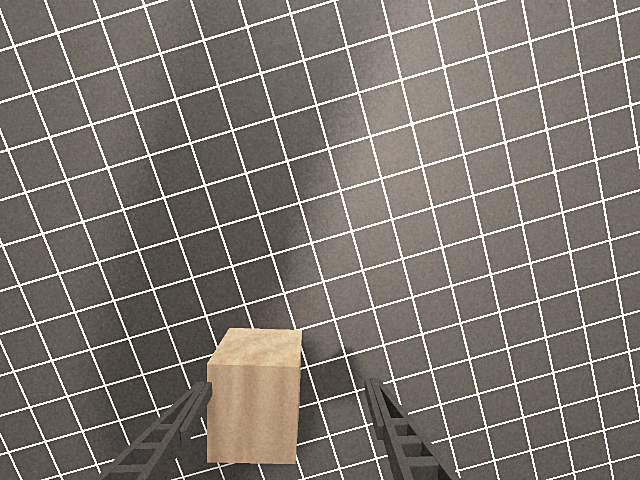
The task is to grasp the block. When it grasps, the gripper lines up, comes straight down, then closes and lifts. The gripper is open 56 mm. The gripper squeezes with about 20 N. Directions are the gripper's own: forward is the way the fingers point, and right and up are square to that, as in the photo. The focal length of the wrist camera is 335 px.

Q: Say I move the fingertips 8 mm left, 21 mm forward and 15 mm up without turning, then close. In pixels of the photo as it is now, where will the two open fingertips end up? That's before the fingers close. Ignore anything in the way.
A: (205, 328) and (337, 325)

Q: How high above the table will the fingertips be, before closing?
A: 16 mm

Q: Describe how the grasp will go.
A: The fingers miss it, and close on air.
